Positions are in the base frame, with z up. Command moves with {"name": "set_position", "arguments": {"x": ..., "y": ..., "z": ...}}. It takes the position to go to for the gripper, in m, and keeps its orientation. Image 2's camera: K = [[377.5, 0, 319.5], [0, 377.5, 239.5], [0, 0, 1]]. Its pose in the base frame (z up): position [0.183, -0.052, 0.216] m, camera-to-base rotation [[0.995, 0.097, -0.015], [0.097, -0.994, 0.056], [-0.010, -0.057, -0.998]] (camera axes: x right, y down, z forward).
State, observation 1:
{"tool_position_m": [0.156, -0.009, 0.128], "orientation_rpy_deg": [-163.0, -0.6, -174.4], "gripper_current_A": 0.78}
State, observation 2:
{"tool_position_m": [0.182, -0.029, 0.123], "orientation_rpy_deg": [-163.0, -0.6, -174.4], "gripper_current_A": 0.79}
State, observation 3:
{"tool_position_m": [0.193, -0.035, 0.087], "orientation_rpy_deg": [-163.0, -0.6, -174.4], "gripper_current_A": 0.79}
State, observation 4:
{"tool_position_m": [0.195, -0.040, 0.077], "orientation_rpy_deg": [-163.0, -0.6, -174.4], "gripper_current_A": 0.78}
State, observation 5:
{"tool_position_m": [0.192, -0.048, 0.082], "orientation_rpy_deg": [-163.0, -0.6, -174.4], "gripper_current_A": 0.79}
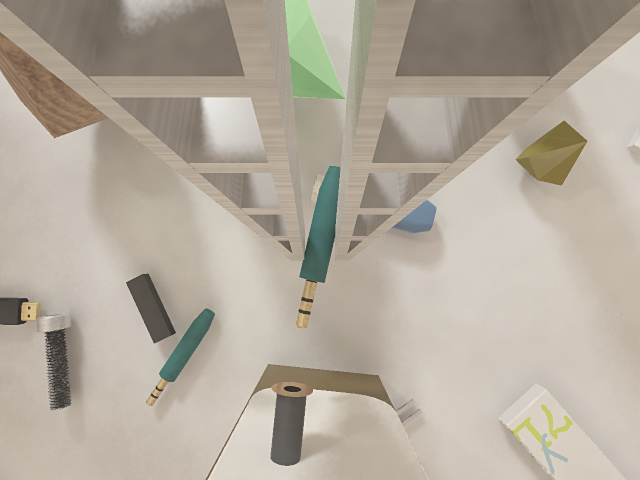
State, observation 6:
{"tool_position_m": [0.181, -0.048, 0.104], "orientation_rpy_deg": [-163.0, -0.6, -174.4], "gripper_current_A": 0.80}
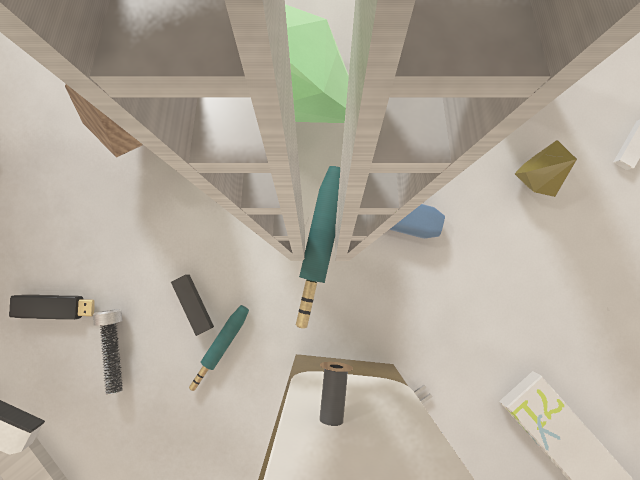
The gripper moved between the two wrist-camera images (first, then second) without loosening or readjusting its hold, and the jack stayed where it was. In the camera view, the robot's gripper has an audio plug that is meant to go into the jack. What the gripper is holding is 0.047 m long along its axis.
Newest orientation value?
[-163.0, -0.6, -174.4]

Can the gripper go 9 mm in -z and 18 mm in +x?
{"name": "set_position", "arguments": {"x": 0.199, "y": -0.048, "z": 0.095}}

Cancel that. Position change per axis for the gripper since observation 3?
[-0.012, -0.013, 0.017]
